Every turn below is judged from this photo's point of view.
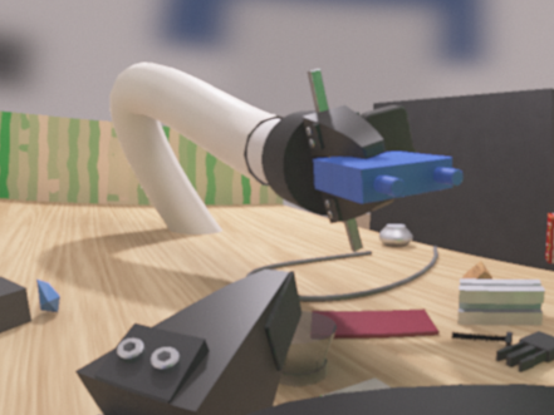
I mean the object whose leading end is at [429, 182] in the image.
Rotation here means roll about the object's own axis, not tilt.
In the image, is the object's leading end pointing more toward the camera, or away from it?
toward

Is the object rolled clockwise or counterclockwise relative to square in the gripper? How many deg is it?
clockwise, 12 deg
